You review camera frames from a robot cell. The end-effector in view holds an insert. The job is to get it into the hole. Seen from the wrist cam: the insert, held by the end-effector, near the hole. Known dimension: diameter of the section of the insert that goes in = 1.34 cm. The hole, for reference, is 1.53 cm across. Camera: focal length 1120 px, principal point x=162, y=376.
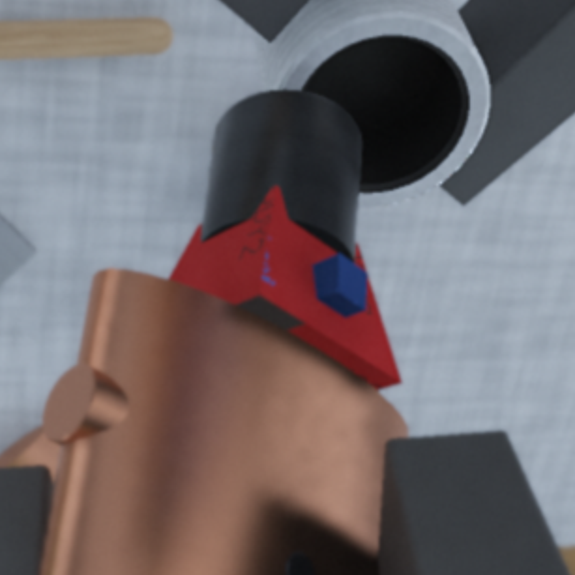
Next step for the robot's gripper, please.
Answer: Tilt the insert's back end 15° to the right and 18° nearer to the camera, pivoting on its tip. Shift the insert 8.5 mm to the right and 3.0 mm further from the camera. Then push it straight in.
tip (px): x=287, y=137
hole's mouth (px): x=380, y=118
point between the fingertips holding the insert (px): x=222, y=530
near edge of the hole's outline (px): x=363, y=45
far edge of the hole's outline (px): x=395, y=184
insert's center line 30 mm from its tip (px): x=257, y=437
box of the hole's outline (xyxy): [298, 41, 463, 187]
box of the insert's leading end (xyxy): [218, 89, 358, 179]
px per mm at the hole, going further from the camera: 9.3
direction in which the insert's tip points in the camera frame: [0.13, -0.89, 0.44]
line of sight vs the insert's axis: 51°
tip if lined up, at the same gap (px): x=386, y=137
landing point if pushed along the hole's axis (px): x=284, y=118
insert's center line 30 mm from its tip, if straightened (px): x=331, y=353
